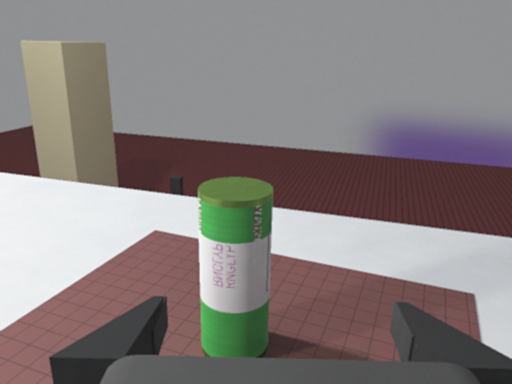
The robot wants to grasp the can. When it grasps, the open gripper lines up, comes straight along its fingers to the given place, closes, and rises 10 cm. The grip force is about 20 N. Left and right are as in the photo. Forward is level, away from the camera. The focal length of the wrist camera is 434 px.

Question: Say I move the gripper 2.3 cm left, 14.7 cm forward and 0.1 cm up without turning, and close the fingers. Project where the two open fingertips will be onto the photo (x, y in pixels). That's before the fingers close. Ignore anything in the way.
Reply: (174, 190) and (300, 193)

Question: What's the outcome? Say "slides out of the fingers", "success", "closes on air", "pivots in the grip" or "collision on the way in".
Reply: success

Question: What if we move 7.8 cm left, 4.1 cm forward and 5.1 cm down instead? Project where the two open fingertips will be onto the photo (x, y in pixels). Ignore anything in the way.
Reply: (40, 345) and (212, 349)

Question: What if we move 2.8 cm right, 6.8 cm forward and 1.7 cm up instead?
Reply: (240, 212) and (409, 216)

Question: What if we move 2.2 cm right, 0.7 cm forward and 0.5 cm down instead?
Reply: (223, 312) and (436, 317)

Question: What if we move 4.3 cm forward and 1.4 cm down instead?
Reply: (184, 285) and (363, 289)
